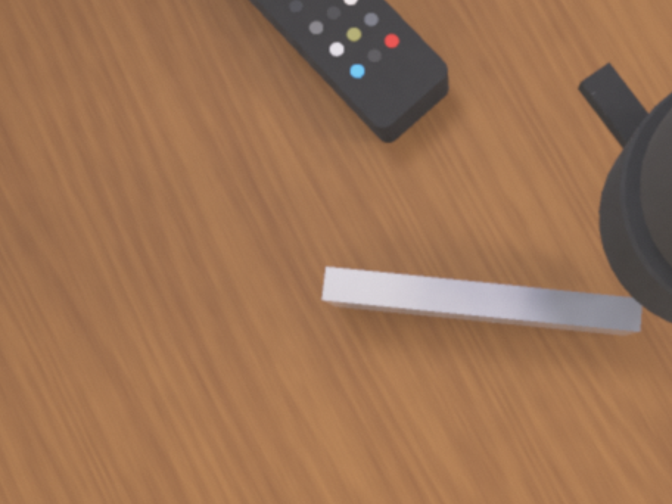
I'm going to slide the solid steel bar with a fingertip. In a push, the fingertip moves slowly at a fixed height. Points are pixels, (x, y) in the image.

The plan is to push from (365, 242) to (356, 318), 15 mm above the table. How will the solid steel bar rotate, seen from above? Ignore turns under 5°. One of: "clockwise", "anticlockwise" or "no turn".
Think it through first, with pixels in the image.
In the image, it goes mostly down.
The center of mass is at (481, 302).
The push's line passes left of the center of mass.
Pushing down, left of the center of mass, turns it counterclockwise.
Answer: anticlockwise
